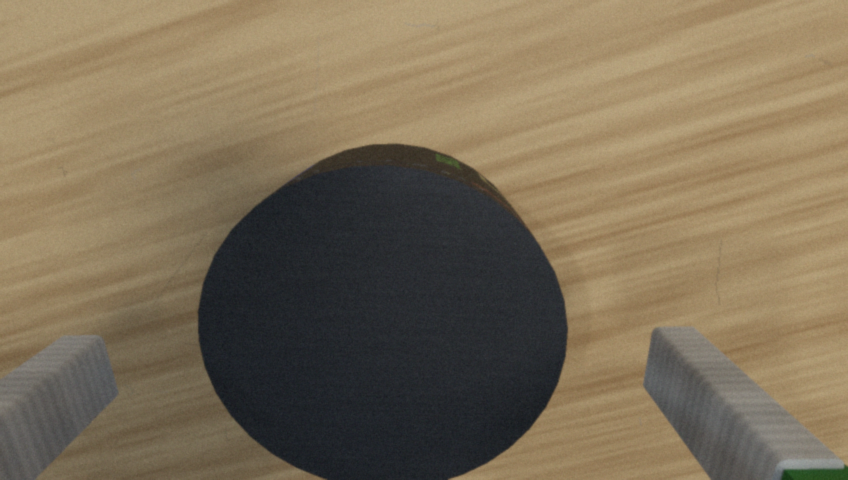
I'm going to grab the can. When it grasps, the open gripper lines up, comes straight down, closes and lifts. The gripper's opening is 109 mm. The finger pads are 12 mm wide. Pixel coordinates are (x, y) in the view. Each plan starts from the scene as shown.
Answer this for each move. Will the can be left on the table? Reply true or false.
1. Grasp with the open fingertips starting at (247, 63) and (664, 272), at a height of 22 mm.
true
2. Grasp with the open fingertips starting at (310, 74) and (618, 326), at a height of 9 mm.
true
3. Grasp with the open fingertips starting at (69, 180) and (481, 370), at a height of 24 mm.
true
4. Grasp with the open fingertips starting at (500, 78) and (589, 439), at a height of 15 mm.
true
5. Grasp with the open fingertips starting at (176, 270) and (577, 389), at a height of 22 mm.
false
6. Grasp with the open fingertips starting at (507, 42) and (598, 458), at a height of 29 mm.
true
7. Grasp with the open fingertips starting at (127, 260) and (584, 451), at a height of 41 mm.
true
